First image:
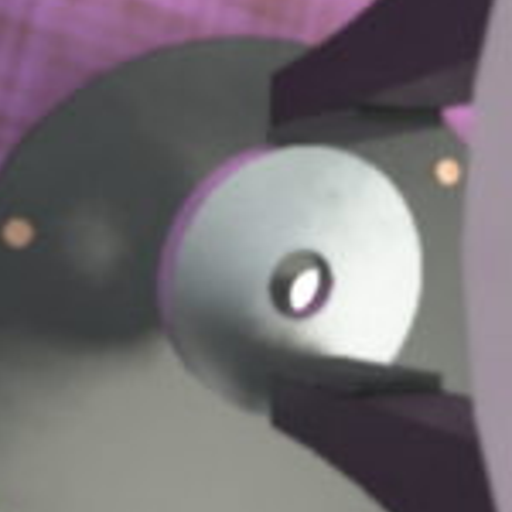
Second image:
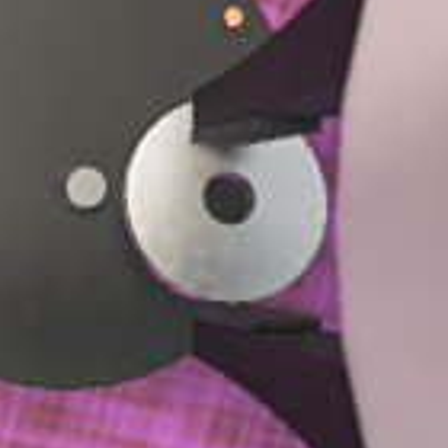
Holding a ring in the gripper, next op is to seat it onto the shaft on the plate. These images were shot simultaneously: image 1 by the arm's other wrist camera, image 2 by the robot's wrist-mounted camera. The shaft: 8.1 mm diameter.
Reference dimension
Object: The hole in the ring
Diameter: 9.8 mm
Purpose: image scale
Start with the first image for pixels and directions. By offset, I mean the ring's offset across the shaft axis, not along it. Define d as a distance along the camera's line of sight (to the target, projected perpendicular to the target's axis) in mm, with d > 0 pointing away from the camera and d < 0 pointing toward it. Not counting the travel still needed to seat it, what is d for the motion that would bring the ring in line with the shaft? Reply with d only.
17.3
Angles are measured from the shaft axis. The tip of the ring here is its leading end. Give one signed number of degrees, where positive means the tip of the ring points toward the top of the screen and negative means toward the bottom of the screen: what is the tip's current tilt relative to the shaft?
15
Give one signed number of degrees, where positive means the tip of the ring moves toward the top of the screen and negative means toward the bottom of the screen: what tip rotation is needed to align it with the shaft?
-15
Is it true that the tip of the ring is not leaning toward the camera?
No
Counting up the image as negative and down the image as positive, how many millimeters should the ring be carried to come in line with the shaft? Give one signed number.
+3.4 mm
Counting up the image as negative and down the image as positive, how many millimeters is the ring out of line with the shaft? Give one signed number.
-3.4 mm
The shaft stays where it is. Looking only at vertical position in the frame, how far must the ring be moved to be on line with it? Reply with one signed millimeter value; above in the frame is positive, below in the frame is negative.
-3.4 mm
